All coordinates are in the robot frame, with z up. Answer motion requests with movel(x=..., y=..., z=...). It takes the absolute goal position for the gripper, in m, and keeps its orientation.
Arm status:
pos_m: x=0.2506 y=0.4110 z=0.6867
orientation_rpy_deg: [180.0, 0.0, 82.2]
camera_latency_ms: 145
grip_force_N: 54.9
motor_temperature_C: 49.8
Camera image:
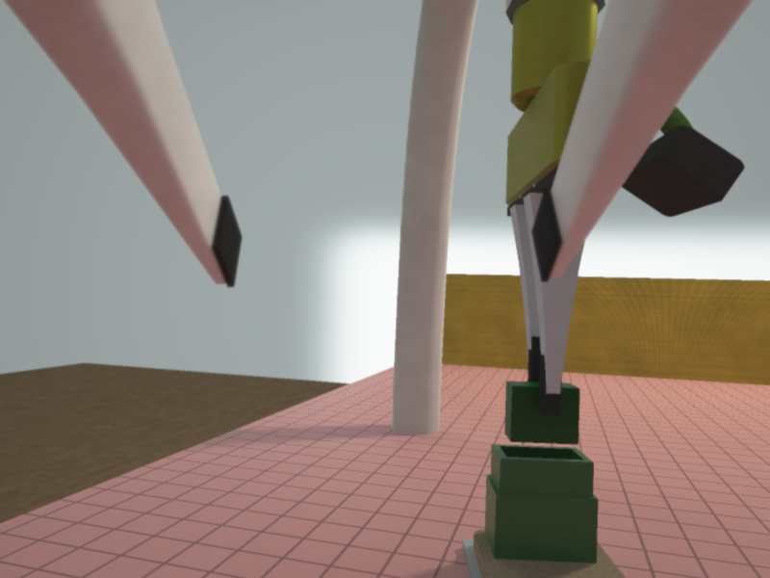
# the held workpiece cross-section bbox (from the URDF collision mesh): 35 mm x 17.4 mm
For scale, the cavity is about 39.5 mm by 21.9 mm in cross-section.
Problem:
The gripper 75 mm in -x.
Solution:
movel(x=0.1756, y=0.4110, z=0.6867)
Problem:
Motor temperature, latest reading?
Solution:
49.8 C
